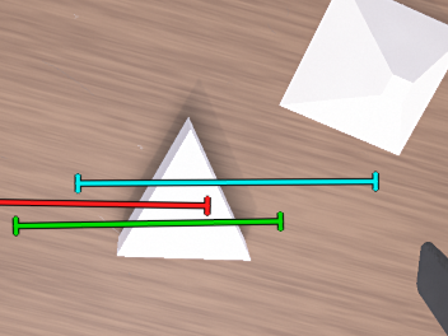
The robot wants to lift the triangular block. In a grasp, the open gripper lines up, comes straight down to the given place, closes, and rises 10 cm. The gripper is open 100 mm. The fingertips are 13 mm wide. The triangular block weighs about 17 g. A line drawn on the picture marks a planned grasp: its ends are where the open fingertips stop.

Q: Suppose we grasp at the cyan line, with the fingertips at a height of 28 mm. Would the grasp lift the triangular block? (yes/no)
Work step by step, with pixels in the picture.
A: Open fingertips: [78, 183] and [375, 181]
Way in: clear.
Between the pads: nothing. They close 13 mm short of it.
Answer: no
